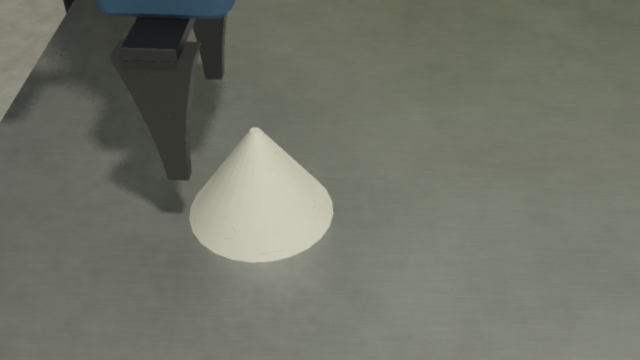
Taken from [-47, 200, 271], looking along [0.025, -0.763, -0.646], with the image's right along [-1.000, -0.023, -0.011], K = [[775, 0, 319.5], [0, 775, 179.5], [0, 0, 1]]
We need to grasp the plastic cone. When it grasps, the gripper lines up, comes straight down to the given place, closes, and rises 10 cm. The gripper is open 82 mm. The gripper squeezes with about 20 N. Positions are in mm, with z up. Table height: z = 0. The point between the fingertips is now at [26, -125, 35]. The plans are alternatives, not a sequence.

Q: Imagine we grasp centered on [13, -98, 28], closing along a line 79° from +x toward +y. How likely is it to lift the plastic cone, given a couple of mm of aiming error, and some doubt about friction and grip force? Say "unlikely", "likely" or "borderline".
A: unlikely

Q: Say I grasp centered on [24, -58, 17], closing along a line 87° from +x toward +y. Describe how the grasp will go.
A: A finger hits the plastic cone on the way in.

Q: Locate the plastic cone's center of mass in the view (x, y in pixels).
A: [259, 190]

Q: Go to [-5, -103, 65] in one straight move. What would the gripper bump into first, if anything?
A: Nothing
